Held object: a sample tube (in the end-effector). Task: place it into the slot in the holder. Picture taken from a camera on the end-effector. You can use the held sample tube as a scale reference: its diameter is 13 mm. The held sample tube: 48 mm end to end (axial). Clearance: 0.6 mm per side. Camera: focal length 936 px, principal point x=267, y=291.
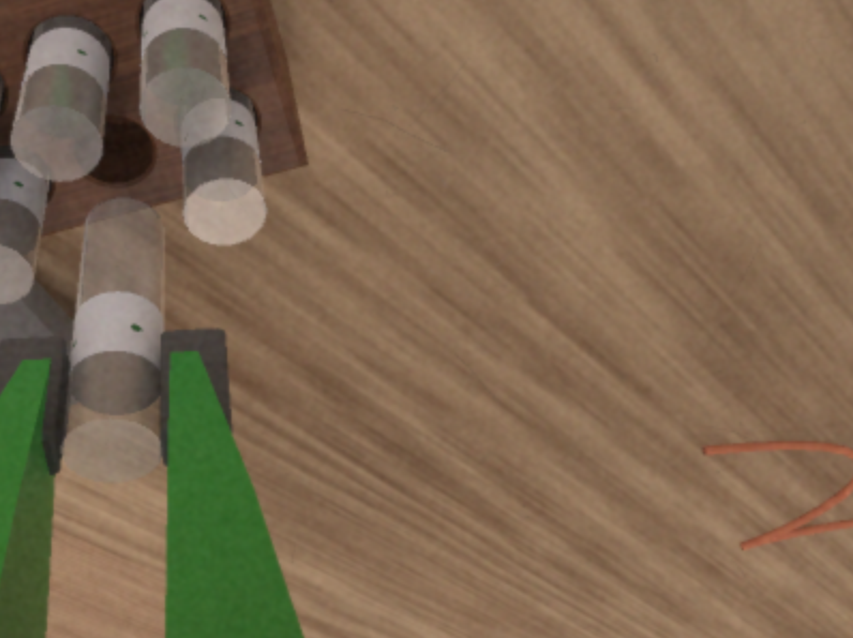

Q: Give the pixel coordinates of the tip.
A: x=124, y=226

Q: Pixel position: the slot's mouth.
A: x=113, y=152

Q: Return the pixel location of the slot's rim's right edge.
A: x=153, y=156

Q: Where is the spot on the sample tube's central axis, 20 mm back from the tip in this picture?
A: x=120, y=306

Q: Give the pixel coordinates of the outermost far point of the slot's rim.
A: x=111, y=185

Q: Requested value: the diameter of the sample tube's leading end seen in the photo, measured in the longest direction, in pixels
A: 71 px

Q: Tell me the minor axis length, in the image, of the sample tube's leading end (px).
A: 55 px

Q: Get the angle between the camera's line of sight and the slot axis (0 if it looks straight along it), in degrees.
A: 33°

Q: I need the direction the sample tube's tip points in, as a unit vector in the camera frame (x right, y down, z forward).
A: [-0.08, -0.66, 0.74]

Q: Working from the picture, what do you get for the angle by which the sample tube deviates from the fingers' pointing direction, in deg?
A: 0°

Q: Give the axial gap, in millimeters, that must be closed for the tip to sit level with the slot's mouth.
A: 18 mm

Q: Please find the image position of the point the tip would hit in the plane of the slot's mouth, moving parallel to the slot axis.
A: x=127, y=164

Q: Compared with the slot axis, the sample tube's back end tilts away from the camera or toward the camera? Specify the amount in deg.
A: 0°

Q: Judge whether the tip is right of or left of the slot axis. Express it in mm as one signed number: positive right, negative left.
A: 3

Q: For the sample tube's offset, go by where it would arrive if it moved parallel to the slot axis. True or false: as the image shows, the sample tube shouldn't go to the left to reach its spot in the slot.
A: False

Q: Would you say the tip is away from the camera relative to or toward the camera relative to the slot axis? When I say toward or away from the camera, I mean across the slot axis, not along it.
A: Away

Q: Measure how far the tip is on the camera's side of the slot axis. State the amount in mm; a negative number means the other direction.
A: -2
